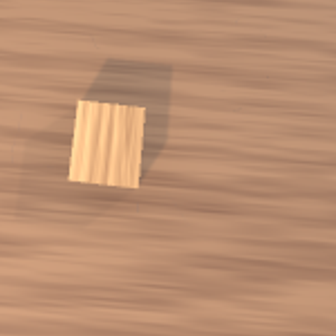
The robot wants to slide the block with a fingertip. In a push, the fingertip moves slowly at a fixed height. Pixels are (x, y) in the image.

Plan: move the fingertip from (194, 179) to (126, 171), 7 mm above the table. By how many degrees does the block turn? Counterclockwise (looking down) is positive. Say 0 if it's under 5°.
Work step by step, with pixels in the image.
In the image, it goes mostly left.
The center of mass is at (107, 144).
The push's line passes below the center of mass.
Pushing left, below the center of mass, turns it clockwise.
Answer: -27
